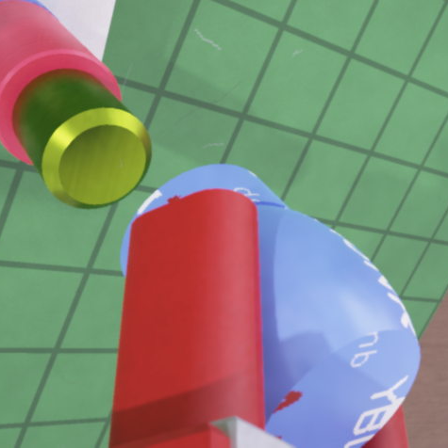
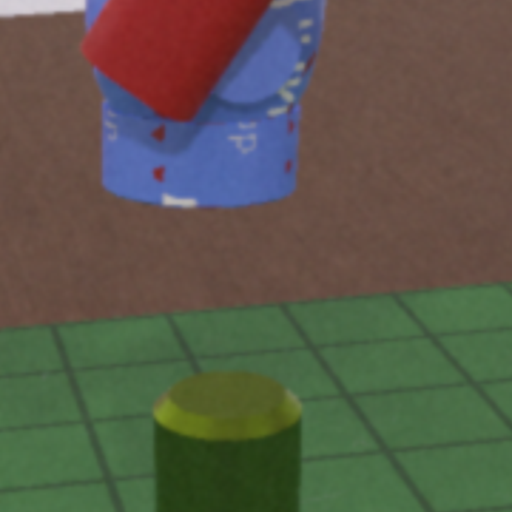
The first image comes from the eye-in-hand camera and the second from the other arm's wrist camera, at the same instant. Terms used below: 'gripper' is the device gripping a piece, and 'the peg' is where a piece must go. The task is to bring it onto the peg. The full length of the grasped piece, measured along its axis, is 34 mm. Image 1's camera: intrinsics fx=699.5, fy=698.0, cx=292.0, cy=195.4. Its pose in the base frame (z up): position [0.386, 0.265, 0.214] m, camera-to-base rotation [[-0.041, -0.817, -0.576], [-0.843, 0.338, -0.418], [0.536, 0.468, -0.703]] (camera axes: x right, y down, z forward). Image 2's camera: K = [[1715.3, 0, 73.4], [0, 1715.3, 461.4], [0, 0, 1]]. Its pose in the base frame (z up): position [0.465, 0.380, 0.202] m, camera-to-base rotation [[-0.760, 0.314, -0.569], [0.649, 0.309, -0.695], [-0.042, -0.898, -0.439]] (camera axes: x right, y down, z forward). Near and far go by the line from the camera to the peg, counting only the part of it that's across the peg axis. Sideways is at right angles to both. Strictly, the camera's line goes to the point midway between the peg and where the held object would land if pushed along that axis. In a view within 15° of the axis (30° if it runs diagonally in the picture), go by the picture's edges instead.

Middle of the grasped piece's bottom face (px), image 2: (198, 185)
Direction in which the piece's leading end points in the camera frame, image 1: [-0.55, -0.52, 0.65]
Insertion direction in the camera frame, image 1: [-0.54, -0.47, 0.70]
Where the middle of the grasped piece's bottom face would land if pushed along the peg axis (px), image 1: (129, 155)
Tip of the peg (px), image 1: (103, 165)
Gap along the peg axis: 25.9 mm
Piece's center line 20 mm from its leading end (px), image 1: (274, 326)
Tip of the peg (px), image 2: (227, 393)
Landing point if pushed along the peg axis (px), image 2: (200, 383)
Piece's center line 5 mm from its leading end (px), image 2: (199, 143)
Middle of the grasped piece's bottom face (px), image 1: (198, 234)
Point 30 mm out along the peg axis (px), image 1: (181, 263)

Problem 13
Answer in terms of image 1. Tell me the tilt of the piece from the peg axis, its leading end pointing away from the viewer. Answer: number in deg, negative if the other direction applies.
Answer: -4

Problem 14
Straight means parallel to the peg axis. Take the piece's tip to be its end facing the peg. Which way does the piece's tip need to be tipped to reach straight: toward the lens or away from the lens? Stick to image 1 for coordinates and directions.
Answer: Away from the lens, by 4°.

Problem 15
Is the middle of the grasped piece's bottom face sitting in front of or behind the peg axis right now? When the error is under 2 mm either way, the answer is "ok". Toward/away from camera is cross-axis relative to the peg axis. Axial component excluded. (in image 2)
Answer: Behind
